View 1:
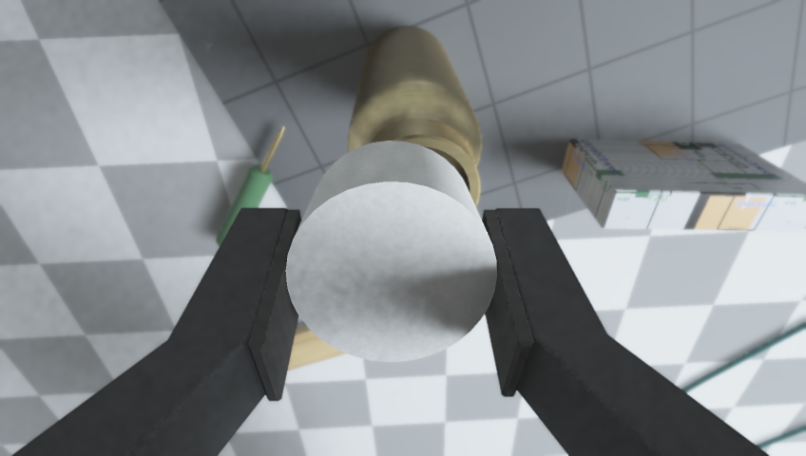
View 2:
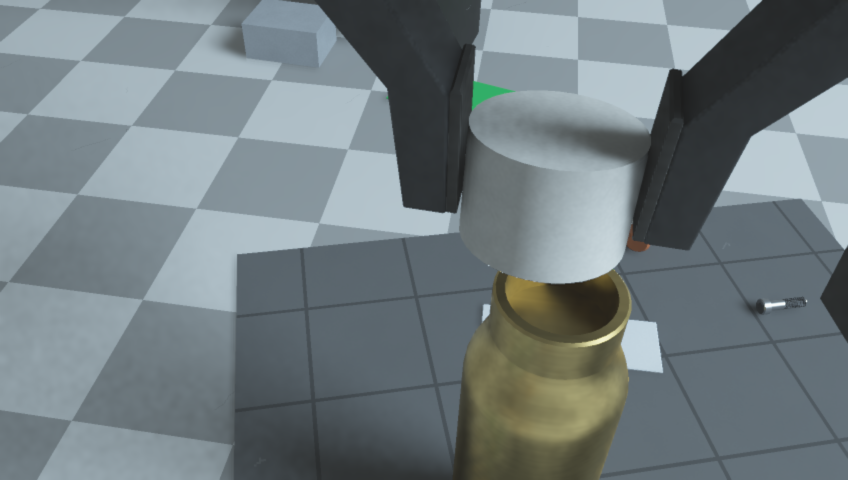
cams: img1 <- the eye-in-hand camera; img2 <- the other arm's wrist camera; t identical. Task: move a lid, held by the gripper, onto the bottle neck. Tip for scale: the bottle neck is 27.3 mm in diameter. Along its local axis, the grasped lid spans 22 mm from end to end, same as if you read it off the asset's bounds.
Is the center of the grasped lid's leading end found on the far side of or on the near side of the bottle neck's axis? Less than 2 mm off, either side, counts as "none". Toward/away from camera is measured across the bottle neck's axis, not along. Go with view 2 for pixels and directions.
none
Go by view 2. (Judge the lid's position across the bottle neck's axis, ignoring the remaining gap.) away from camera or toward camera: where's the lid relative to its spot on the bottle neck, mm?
away from camera, 1.2 mm
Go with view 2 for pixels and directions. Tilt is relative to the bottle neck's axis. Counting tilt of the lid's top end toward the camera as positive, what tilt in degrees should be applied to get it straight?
8°
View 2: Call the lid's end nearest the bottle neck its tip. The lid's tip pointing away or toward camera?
toward
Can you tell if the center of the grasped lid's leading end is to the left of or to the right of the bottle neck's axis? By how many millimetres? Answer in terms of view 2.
Left, 6.0 mm
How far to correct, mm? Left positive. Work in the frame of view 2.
-6.0 mm
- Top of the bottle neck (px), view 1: (419, 194)
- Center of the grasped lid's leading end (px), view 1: (392, 219)
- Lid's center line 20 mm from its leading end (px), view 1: (392, 273)
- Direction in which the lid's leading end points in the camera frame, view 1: [-0.04, -0.43, 0.90]
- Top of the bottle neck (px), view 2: (562, 291)
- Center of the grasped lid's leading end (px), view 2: (541, 233)
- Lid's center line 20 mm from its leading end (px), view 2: (557, 138)
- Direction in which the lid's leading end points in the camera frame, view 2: [-0.05, 0.82, 0.57]
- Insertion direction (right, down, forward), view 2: [-0.02, 0.74, 0.68]
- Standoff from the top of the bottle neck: 12.8 mm
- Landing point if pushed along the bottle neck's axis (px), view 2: (532, 281)
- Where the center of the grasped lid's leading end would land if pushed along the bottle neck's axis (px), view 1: (392, 187)
